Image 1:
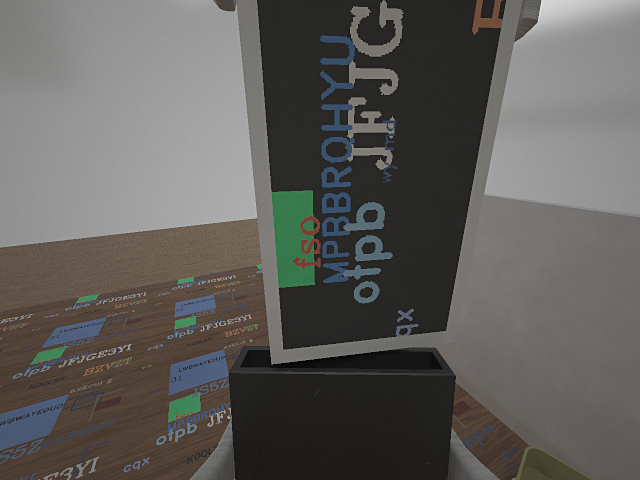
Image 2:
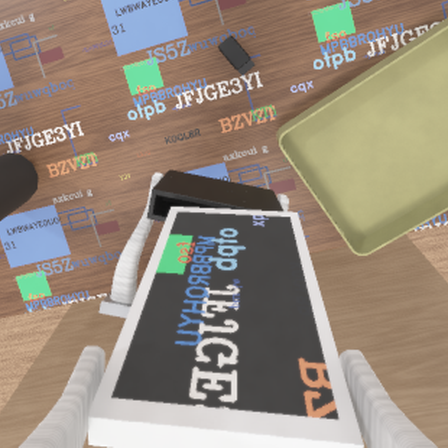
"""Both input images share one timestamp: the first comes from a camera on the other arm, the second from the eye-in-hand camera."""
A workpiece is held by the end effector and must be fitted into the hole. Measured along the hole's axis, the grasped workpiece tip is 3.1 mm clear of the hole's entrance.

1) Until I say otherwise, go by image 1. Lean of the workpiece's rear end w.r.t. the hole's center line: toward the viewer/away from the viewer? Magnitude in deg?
Toward, 11°

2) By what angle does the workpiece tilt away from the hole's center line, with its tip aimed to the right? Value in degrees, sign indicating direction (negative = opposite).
-1

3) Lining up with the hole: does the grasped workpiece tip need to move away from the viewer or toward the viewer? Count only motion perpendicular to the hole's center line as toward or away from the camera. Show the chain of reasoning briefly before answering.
Image 1: tip at [363, 344], hole at [340, 358]
Image 2: tip at [233, 216], hole at [216, 217]
Let g be the gap along the axis, d the offset away from image 1's camera, and s the offset to the right in image 1
s ≈ 7.4 mm
In image 1 it looks 4.5 mm out along the axis: 0.84 g + 0.54 d - 0.02 s = 4.5
In image 2 it looks -1.3 mm out along the axis: 0.27 g - 0.95 d + 0.18 s = -1.3
Solving: g = 3.2 mm, d = 3.7 mm
So: Toward

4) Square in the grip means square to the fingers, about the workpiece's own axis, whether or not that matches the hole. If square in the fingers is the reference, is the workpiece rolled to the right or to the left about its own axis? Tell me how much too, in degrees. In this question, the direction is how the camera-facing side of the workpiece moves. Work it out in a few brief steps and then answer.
Across its tip, its midline runs from [271, 355] to [447, 334]
Square in the fingers, that would run from [271, 354] to [448, 335]
So it's rolled about 1° to the right
So: Right, 1°

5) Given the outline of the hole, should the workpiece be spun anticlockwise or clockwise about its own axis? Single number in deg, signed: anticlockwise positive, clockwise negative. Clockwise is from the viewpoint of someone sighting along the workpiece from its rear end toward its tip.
-10

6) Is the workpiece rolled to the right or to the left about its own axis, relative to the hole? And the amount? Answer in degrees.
Right, 10°

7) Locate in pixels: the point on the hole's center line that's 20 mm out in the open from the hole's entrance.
[340, 298]

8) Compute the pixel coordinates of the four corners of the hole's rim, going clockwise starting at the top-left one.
[248, 349], [431, 350], [443, 369], [239, 366]

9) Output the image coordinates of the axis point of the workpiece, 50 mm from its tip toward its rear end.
[371, 190]

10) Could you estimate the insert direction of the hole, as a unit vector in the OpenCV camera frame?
[0.00, 0.99, 0.16]

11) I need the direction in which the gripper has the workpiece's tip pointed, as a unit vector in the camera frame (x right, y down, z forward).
[0.01, 0.94, 0.35]

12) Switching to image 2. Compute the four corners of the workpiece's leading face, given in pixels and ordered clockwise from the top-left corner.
[171, 206], [297, 212], [296, 227], [171, 221]

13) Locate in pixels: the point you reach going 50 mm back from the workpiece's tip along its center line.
[229, 284]

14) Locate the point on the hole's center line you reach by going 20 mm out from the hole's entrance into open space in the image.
[214, 230]

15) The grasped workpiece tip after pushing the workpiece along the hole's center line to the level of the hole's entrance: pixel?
[233, 214]

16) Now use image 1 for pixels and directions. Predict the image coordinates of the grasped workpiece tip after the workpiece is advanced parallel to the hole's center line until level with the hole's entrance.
[363, 353]

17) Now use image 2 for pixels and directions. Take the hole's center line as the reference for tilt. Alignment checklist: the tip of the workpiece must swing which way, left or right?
left

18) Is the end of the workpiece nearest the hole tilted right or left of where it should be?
right
